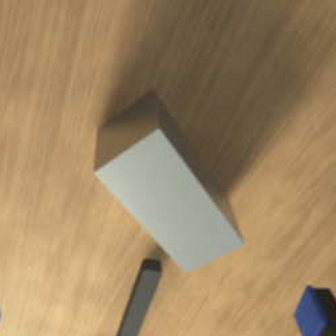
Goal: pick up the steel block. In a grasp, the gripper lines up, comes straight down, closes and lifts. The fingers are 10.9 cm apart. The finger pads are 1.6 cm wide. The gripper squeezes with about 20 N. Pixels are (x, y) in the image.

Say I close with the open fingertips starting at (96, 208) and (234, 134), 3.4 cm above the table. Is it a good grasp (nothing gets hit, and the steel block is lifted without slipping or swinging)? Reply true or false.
false
